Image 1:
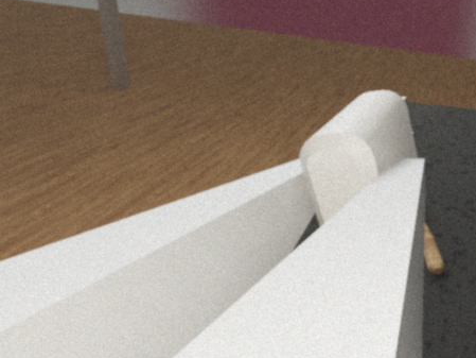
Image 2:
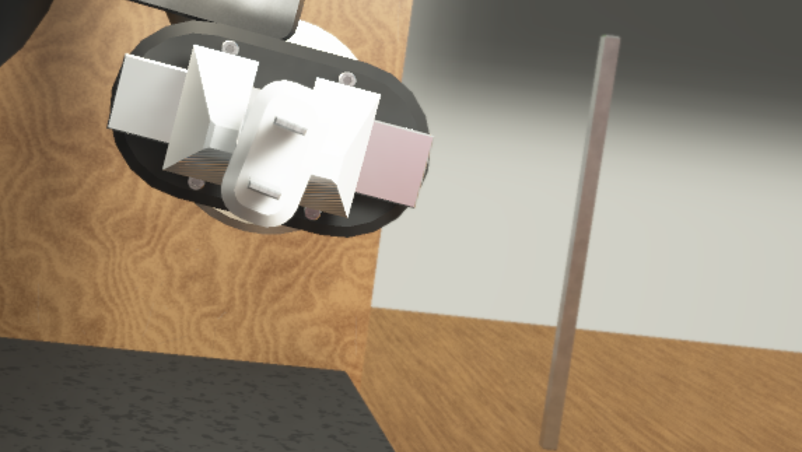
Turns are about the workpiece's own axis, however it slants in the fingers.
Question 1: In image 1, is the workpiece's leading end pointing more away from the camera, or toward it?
away
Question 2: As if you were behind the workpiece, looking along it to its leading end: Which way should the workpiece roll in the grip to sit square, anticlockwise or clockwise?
clockwise
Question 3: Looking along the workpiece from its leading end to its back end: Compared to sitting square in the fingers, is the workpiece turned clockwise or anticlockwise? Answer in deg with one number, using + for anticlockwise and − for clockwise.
-7
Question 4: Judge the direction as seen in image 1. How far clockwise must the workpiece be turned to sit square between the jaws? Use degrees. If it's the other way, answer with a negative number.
7
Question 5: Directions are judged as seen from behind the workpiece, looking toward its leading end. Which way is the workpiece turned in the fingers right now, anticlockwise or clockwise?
anticlockwise
